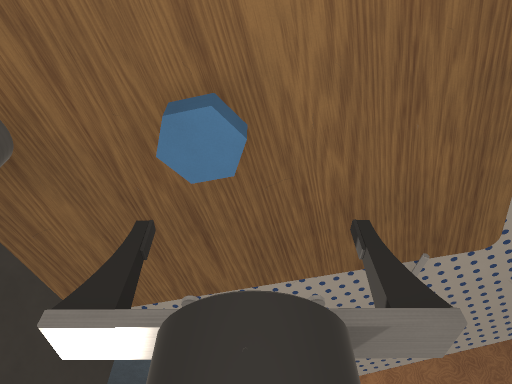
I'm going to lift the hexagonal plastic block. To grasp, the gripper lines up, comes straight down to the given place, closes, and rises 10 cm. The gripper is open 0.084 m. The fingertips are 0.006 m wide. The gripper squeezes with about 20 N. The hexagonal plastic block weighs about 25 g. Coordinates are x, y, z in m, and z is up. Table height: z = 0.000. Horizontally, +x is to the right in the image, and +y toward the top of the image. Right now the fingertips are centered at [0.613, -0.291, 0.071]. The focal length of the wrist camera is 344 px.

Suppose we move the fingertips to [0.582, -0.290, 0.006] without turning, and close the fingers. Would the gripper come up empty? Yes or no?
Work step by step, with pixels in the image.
Open fingertips: [124, 143] and [271, 143]
Their height above the table: 0.006 m
Way in: clear.
The fingers overlap it by 0.010 m from their tips.
Width at the pads: 0.048 m
Once gripped, the pads press on it about 10° from head-on.
Weight: about 25 g
Center of mass: [202, 140], 0.004 m horizontally from the middle of where it's gripped
The pads can hold that.
Answer: No
